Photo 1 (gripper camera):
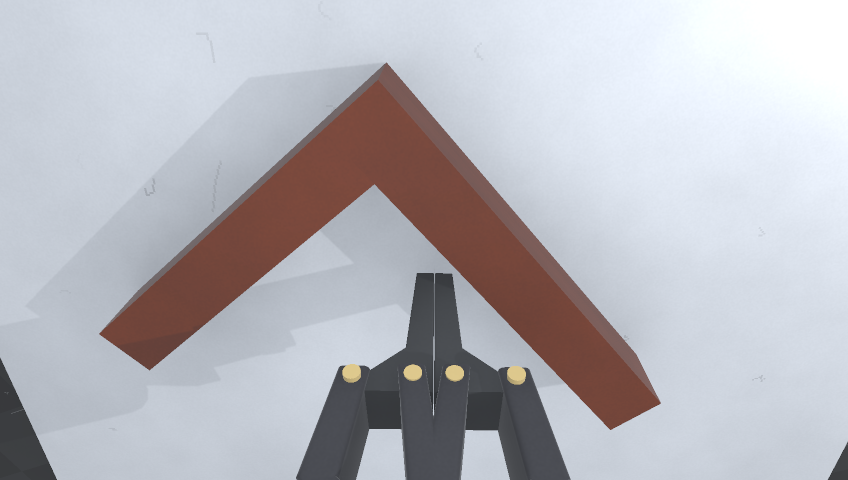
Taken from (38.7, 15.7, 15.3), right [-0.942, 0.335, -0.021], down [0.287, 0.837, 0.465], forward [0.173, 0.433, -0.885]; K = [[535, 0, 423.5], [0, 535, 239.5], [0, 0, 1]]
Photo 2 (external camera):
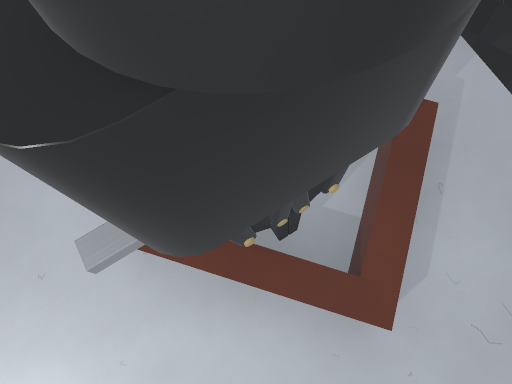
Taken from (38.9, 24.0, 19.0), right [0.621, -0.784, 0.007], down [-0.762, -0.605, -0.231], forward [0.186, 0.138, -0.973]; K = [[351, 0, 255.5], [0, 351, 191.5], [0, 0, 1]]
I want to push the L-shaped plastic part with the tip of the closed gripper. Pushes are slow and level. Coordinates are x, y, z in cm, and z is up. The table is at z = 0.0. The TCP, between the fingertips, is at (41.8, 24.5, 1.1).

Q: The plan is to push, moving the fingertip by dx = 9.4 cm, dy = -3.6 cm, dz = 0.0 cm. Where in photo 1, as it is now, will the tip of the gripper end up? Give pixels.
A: (119, 282)

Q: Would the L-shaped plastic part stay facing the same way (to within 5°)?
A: No.
